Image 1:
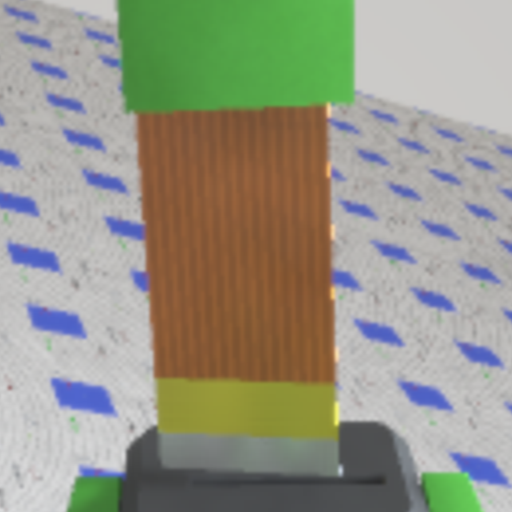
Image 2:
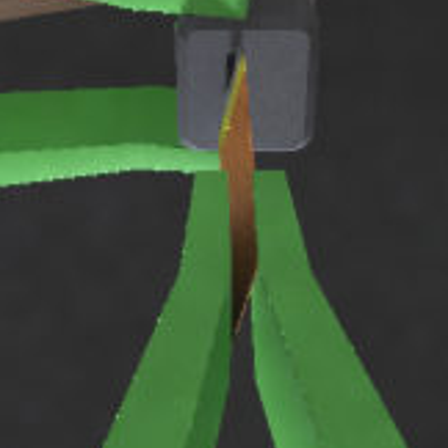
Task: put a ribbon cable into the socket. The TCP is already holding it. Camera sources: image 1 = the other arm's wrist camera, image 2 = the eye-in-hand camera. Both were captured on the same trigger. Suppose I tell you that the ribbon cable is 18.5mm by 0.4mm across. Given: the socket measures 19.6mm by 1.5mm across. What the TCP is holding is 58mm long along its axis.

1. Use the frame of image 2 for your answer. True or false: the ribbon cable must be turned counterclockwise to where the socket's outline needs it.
True

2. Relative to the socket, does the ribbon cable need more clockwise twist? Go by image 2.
No.

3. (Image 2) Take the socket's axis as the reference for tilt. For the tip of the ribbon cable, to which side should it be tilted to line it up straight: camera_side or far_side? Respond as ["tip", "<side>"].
["tip", "camera_side"]

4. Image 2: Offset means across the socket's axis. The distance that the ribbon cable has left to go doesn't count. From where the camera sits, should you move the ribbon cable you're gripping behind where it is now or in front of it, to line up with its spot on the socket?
Behind

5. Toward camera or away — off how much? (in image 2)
4 mm toward the camera.

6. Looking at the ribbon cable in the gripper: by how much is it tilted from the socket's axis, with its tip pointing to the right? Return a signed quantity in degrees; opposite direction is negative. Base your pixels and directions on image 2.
-0.7

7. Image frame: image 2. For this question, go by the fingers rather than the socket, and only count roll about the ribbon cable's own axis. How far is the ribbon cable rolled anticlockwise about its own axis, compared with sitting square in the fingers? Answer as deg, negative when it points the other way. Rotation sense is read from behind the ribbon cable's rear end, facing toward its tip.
-12.9
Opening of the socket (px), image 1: (286, 480)
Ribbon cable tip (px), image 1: (249, 470)
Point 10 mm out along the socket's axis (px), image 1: (286, 390)
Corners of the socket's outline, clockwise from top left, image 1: (190, 477), (381, 475), (382, 482), (190, 484)
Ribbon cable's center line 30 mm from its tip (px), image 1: (234, 186)
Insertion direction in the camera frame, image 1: [0.02, 0.94, 0.33]
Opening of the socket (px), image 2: (231, 98)
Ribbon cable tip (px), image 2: (230, 85)
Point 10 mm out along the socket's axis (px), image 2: (232, 129)
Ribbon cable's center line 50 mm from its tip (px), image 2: (242, 268)
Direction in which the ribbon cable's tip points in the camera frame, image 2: [0.01, -0.50, 0.87]
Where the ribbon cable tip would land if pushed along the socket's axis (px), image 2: (230, 81)
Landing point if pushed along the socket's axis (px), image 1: (249, 481)
